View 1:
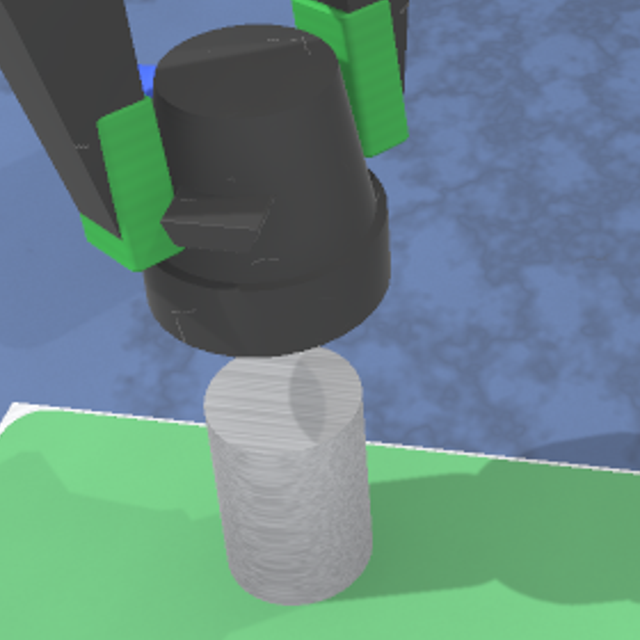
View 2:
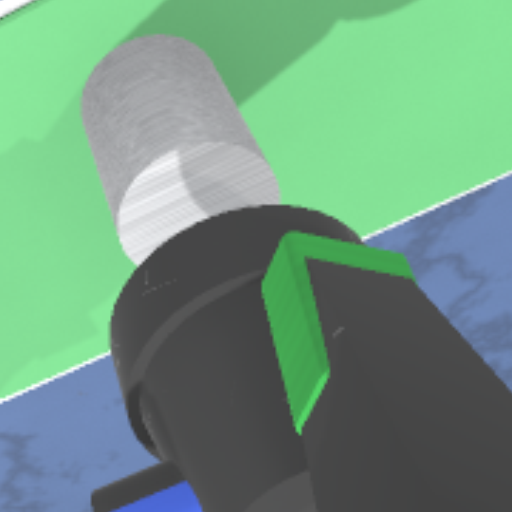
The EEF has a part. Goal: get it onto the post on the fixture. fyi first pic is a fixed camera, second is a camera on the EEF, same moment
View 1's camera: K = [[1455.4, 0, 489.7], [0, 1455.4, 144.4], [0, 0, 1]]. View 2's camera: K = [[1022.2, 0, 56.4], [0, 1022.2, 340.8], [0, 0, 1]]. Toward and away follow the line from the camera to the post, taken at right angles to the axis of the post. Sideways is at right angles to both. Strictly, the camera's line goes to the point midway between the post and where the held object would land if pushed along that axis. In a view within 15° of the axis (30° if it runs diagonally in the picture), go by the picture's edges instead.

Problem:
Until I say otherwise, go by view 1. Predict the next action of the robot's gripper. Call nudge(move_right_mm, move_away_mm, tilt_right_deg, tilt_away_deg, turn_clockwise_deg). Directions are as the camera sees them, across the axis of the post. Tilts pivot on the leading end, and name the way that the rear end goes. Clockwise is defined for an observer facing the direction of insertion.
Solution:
nudge(0.0, 0.0, 0, 0, 0)
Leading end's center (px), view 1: (269, 276)
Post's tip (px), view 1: (283, 395)
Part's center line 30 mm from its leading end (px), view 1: (250, 103)
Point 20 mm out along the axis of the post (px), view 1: (272, 296)
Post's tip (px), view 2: (199, 215)
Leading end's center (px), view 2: (243, 318)
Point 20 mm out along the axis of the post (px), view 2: (235, 300)
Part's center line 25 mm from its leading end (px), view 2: (304, 461)
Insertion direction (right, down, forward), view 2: [-0.14, -0.65, 0.74]
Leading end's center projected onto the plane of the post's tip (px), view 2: (199, 215)
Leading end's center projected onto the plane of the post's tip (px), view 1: (283, 395)
